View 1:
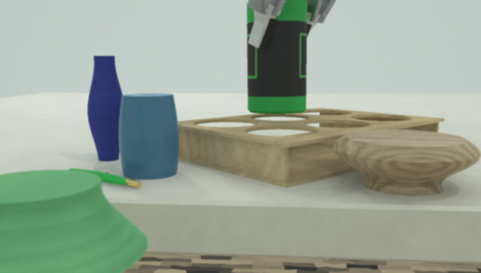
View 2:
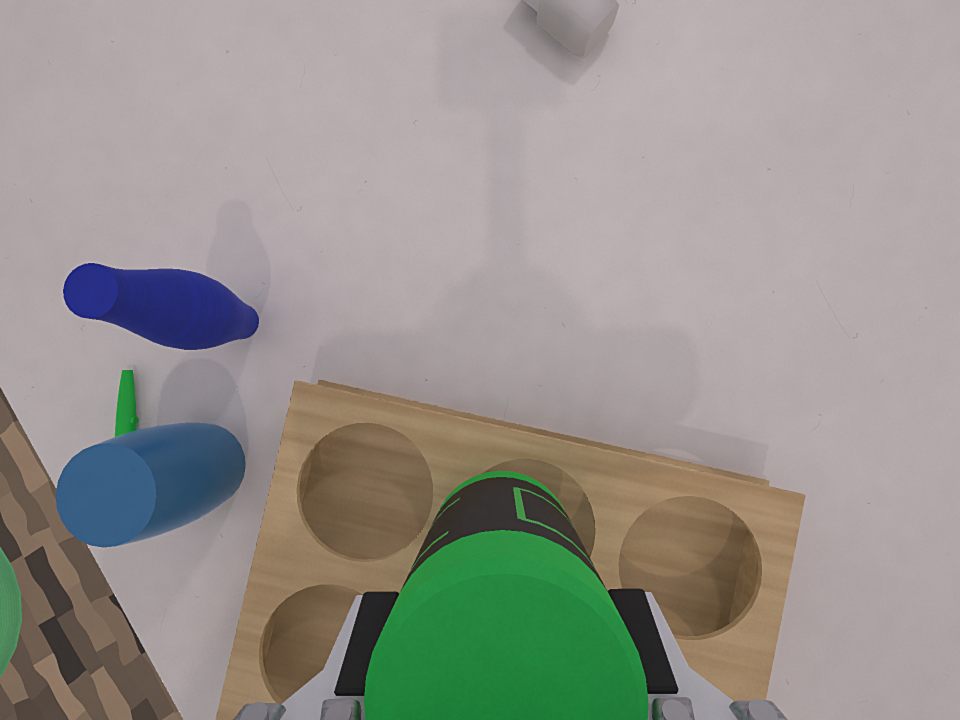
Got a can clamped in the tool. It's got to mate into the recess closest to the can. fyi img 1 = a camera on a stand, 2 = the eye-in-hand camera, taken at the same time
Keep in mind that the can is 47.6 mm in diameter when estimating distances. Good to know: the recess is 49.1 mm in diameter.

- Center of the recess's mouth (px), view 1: (279,117)
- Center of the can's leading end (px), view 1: (276,111)
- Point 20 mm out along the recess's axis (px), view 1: (280,92)
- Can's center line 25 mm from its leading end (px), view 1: (276,80)
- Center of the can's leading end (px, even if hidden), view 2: (501,540)
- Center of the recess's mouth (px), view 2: (525,529)
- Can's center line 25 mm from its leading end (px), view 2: (502,567)
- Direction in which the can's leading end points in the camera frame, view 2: [0.02, 0.06, 1.00]
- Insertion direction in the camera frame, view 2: [0.03, 0.04, 1.00]
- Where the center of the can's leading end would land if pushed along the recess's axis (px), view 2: (501,535)
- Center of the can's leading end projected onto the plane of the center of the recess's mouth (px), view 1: (276,118)
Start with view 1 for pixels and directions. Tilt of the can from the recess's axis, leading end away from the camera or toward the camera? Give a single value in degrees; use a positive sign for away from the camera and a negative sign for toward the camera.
-1
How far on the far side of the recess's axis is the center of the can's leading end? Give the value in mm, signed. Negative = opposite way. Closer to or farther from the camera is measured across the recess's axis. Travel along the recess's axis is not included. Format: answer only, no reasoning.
-8
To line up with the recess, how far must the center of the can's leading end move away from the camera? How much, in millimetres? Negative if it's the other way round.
8
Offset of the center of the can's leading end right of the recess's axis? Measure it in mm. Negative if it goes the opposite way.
-2
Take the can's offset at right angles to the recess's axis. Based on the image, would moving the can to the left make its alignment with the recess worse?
Yes
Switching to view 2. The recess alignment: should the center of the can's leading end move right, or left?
Right
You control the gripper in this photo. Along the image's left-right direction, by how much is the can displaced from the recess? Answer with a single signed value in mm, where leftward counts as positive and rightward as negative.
+8 mm
